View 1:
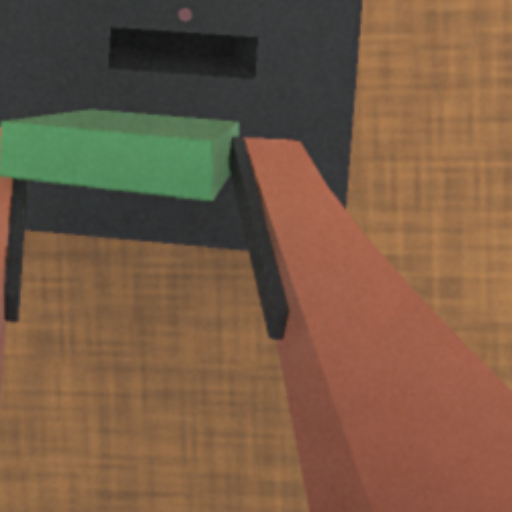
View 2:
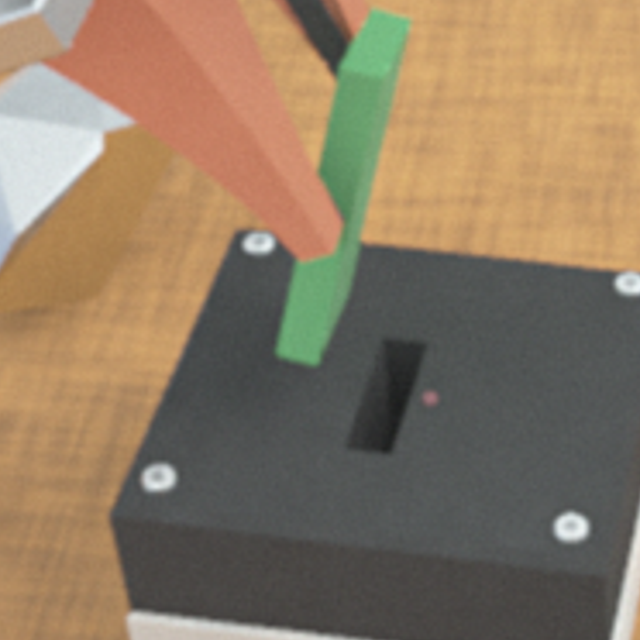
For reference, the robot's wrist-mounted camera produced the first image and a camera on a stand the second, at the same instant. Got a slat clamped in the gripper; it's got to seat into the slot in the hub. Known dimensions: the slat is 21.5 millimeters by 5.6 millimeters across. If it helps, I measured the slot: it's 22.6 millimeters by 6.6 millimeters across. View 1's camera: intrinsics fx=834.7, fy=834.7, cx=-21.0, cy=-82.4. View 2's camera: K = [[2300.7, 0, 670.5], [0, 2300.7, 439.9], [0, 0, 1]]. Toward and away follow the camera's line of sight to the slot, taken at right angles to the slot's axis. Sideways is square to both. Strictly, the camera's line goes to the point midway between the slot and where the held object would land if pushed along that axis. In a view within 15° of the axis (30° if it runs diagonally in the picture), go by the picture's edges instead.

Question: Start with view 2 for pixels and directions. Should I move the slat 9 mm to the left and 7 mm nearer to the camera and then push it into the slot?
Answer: Not yet. That move goes the wrong way. Tilt the slat's tail end 17° to the left and 11° nearer to the camera, pivoting on its tip. Turn it 2° clockwise, as seen from its tail end. Shift the slat 9 mm to the right and 7 mm nearer to the camera. Then slide it straight in.
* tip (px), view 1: (162, 134)
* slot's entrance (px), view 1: (182, 53)
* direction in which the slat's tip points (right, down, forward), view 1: [0.35, 0.18, 0.92]
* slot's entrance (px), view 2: (387, 394)
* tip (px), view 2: (313, 324)
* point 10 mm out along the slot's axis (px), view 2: (382, 341)
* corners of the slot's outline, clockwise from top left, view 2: (383, 337), (428, 342), (391, 454), (343, 449)
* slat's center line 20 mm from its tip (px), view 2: (342, 196)
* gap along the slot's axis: 8 mm
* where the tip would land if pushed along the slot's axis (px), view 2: (318, 369)
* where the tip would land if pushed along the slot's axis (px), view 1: (155, 118)
